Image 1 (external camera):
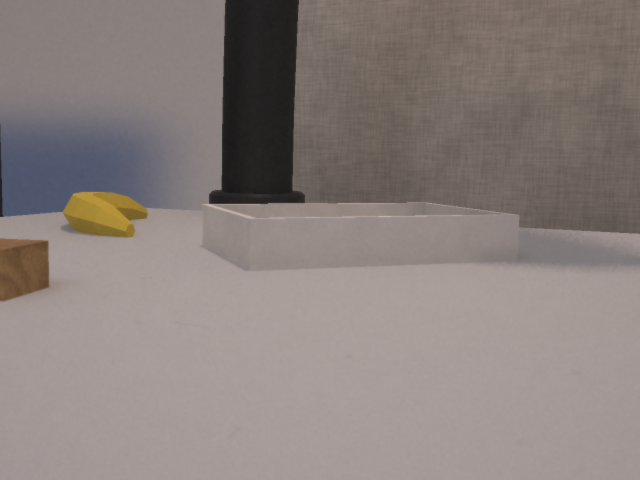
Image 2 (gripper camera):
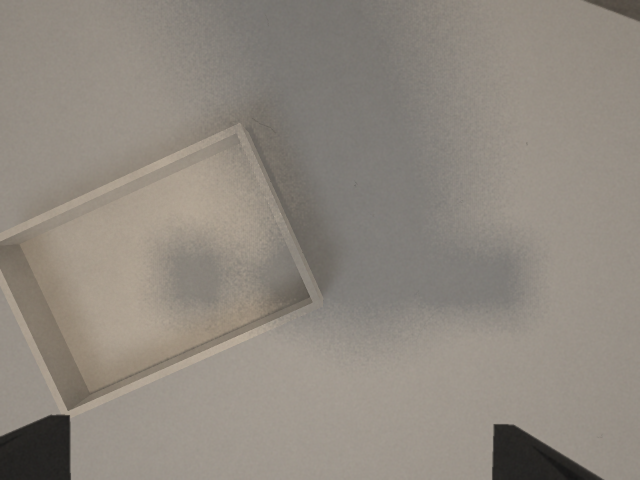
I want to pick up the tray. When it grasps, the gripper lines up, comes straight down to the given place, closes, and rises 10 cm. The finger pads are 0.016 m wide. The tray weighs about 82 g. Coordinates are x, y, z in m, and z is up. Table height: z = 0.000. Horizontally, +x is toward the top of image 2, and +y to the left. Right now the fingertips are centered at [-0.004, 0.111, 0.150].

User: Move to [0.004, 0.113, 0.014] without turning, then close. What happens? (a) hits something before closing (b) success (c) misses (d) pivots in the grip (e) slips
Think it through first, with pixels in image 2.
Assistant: Open fingertips: [213, 303] and [393, 306]
Their height above the table: 0.014 m
Way in: clear.
The fingers overlap it by 0.011 m from their tips.
Width at the pads: 0.025 m
Once gripped, the pads press on it about 20° from head-on.
Weight: about 82 g
Center of mass: [163, 270], 0.081 m horizontally from the middle of where it's gripped
The pads can hold that.
Answer: b

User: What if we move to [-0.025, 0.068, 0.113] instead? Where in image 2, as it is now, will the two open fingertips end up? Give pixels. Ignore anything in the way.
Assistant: [272, 453] and [582, 460]

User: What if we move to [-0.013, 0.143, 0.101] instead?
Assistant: [64, 398] and [346, 404]
